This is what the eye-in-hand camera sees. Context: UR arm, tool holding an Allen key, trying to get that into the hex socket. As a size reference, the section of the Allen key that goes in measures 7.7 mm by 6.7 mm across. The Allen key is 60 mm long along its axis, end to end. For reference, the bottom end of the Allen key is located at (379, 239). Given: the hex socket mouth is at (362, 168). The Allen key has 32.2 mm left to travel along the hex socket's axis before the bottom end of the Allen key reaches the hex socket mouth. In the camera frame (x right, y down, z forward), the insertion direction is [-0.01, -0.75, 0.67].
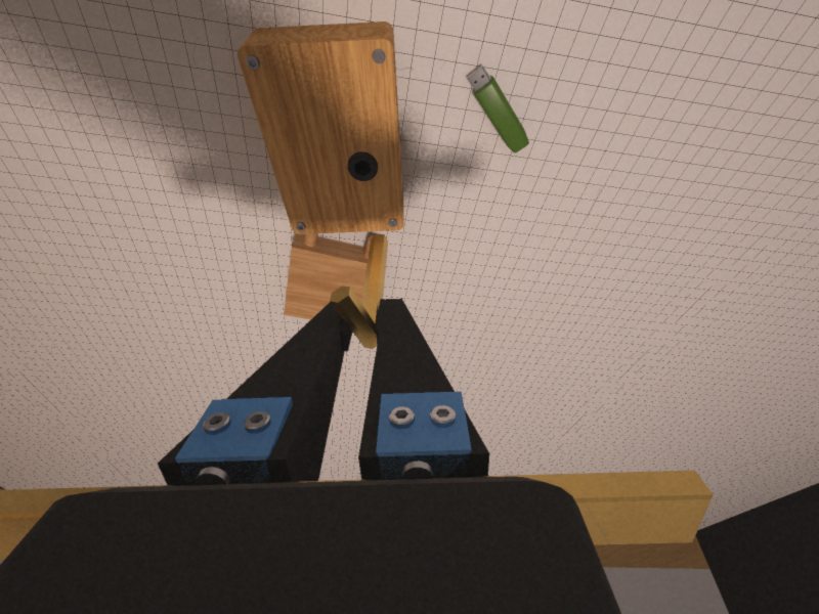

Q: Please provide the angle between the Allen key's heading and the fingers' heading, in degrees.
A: 15.9°
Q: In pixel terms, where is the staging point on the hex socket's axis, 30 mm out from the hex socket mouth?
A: (358, 206)
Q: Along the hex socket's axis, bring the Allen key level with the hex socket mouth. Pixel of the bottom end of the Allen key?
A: (381, 197)
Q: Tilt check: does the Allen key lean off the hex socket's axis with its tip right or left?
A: Right
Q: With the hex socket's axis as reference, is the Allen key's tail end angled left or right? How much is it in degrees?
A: Left, 2.3°
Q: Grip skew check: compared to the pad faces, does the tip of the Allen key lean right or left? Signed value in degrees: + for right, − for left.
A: 1.5
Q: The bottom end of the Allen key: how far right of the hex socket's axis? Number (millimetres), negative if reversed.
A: 10.2
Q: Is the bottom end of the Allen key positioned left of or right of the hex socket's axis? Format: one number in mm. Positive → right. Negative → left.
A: 10.2
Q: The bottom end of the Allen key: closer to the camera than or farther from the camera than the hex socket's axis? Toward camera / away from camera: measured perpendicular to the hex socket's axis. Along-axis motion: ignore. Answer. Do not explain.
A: Farther
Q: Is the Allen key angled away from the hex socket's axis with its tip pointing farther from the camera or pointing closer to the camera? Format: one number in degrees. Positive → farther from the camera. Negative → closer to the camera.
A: 4.3
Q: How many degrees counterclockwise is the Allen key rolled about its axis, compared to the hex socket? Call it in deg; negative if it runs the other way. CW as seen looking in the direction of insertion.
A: 20.4
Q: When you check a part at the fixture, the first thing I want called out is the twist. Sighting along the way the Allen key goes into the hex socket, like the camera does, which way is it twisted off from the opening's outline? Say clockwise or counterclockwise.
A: counterclockwise
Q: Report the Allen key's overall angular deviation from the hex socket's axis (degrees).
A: 4.9°
